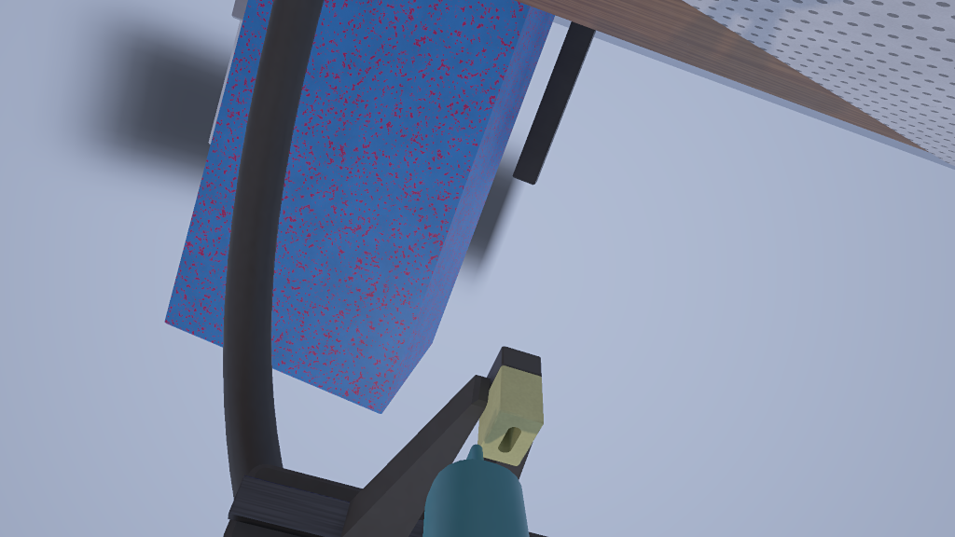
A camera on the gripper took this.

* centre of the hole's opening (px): [509, 440]
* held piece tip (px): [472, 459]
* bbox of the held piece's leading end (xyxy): [462, 444, 481, 473]
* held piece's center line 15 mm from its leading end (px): [473, 502]
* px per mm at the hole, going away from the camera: 2.8
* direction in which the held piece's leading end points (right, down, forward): [-0.03, -0.34, 0.94]
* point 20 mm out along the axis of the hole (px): [508, 511]
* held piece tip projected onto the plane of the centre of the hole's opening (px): [473, 440]
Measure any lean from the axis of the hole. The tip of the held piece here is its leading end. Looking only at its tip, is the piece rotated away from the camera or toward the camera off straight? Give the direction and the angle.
Away from the camera, 14.3°
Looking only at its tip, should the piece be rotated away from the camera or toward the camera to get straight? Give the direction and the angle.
Toward the camera, 14.3°
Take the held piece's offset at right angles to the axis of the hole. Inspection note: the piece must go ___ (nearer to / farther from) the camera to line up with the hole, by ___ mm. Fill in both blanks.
Nearer to, 0.8 mm
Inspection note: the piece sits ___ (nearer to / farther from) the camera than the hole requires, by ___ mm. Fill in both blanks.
Farther from, 0.8 mm
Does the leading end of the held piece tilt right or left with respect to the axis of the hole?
left
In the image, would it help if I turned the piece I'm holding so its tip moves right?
Yes
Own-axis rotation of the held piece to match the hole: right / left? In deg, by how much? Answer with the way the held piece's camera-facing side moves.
0.7 degrees left
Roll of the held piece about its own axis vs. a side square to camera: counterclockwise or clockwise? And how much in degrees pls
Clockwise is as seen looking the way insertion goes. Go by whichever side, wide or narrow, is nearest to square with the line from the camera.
22.0 degrees clockwise
